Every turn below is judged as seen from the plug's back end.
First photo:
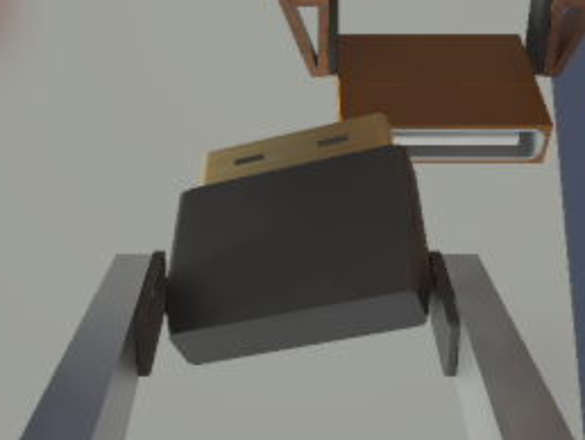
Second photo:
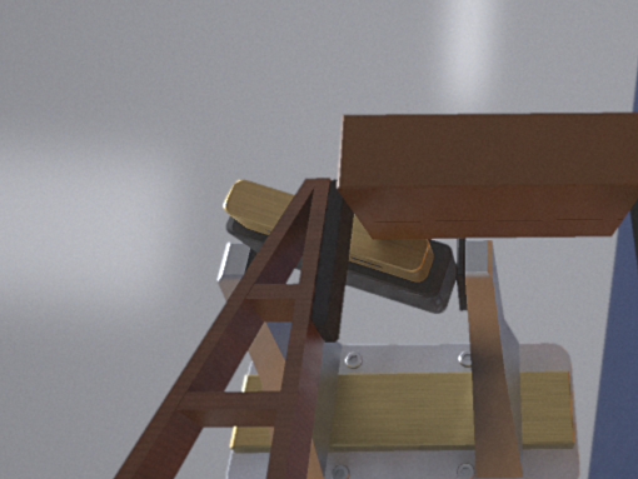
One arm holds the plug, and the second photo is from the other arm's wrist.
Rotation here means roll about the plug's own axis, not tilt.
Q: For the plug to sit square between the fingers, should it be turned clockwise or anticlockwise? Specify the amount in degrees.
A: 18 degrees clockwise
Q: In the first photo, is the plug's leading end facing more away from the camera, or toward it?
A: Away
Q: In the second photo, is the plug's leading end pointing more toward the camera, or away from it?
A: Toward
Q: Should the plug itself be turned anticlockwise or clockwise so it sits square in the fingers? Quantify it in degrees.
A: 18 degrees clockwise
